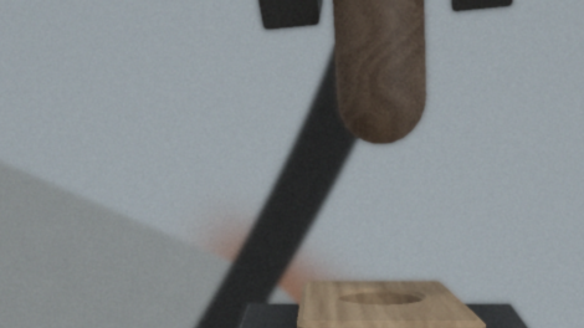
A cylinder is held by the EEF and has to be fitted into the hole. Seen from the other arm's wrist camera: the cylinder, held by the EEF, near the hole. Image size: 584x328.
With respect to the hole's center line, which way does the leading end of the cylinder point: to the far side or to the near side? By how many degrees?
1.4 deg to the near side
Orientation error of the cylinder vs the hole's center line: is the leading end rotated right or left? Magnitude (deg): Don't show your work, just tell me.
3.6 deg right
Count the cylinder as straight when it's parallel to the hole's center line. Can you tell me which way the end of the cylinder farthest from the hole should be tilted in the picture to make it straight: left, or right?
Right
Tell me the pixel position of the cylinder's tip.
(383, 144)
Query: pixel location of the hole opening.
(380, 296)
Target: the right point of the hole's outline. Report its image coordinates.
(422, 296)
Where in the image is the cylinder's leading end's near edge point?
(383, 143)
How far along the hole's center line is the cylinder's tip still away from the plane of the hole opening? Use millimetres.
25 mm
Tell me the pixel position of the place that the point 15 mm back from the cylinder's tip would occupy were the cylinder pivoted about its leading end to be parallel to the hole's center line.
(385, 43)
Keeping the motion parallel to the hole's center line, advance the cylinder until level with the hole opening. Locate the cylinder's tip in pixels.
(380, 299)
